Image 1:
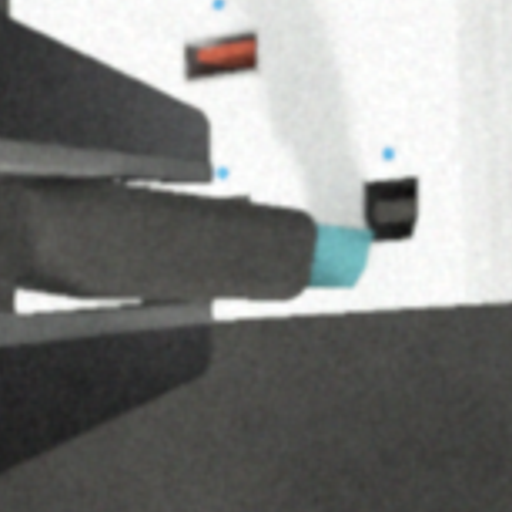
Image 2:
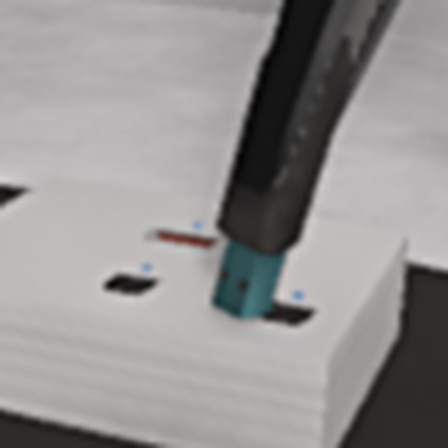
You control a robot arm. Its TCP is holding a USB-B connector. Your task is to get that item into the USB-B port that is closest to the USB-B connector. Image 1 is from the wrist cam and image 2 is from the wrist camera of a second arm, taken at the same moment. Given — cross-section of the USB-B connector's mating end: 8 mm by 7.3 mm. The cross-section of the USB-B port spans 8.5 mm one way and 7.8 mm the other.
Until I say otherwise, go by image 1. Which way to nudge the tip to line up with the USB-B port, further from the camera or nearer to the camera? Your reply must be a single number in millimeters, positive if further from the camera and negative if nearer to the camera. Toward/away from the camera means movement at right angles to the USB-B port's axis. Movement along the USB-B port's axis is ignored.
-5
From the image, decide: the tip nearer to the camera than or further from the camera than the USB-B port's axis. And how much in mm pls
Further, 5 mm
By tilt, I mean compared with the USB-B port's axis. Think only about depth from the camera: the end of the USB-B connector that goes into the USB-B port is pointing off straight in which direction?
Away from the camera
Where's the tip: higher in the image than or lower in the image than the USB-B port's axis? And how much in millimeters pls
Lower, 6 mm
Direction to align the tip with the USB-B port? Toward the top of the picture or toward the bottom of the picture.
Up
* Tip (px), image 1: (338, 256)
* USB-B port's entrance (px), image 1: (391, 209)
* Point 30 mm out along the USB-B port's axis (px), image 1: (148, 192)
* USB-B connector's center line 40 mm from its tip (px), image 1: (36, 233)
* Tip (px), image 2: (237, 306)
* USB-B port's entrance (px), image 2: (285, 313)
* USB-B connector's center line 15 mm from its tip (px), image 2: (262, 218)
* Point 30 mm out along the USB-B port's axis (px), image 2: (297, 125)
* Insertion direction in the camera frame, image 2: [-0.08, 0.84, 0.54]
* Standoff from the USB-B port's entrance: 2 mm
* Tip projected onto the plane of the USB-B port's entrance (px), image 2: (236, 320)
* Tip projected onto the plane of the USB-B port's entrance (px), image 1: (353, 256)
